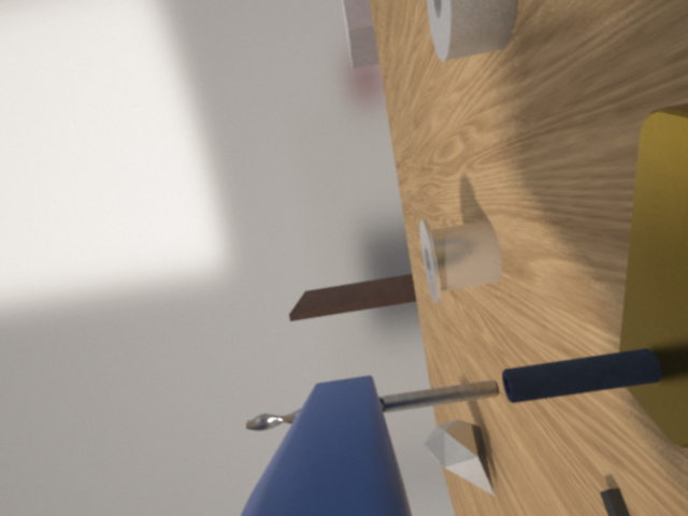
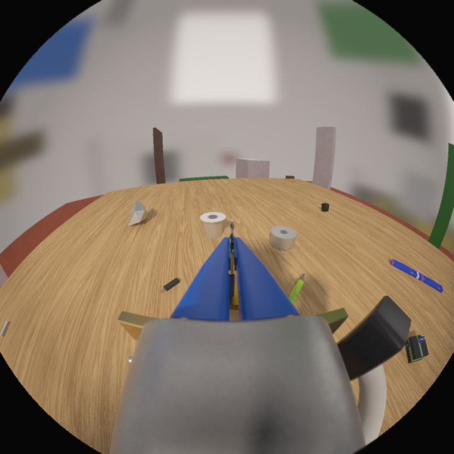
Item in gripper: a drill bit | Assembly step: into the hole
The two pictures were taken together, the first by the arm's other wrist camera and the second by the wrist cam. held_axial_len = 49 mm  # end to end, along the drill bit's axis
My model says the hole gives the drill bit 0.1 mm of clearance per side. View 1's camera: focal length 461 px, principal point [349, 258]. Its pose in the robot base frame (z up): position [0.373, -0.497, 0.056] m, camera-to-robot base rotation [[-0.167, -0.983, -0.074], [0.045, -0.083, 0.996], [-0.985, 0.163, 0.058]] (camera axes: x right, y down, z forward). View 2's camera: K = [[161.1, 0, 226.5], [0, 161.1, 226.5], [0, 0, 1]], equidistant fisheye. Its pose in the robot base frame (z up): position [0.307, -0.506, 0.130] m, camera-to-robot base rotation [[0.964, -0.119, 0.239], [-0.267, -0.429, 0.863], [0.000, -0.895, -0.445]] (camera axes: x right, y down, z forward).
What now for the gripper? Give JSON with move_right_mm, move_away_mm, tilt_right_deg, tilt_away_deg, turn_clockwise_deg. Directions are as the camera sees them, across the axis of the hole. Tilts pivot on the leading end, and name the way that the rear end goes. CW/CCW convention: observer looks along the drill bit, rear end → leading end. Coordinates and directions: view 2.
{"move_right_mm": 0.0, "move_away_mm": 0.0, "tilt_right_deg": 0, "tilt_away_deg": 0, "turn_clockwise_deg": 0}
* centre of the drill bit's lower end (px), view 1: [497, 387]
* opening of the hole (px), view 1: [506, 386]
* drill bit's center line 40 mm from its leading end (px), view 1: [292, 417]
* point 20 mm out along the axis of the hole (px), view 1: [402, 401]
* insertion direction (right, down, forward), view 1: [0.98, -0.16, -0.06]
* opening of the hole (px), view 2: [231, 275]
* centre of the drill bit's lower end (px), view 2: [231, 273]
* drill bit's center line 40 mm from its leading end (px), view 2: [232, 231]
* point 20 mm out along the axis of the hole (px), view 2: [231, 256]
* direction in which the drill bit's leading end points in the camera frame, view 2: [0.00, 0.90, 0.45]
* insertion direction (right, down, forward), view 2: [0.00, 0.90, 0.45]
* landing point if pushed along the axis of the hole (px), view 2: [231, 275]
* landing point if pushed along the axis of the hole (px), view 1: [506, 386]
